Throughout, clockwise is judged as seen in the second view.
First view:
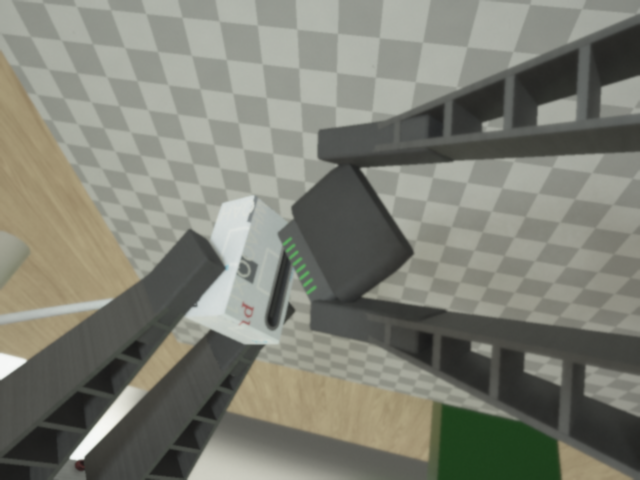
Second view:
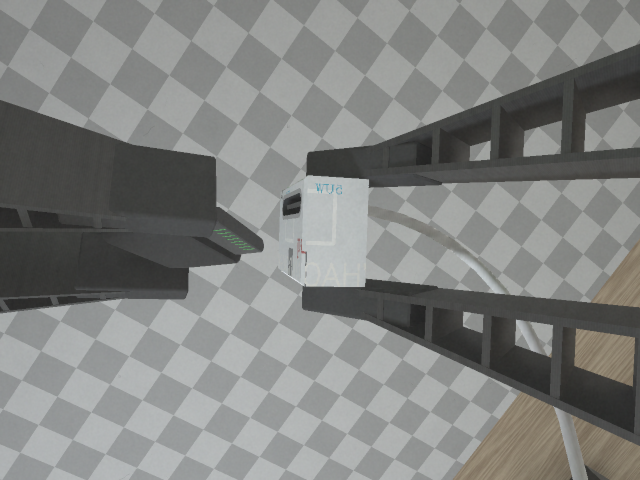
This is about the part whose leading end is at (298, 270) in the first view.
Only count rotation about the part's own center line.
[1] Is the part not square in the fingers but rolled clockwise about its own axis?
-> No
